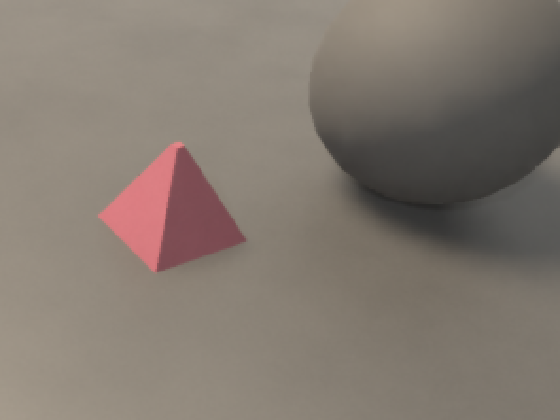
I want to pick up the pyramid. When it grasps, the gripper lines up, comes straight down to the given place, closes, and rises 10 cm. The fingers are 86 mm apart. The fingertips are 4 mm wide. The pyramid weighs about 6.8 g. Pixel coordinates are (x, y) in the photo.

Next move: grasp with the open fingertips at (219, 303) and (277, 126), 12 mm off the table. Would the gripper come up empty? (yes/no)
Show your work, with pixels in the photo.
Way in: clear.
Between the pads: nothing. They close 7 mm to the side of it.
Answer: yes
